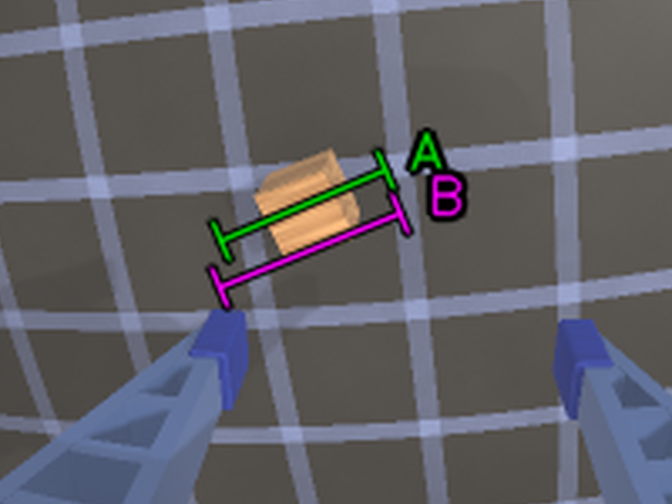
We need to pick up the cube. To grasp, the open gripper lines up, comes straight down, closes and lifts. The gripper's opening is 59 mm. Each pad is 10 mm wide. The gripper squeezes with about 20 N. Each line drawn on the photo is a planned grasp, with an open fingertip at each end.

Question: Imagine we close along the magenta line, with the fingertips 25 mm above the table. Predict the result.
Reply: The fingers miss it, and close on air.
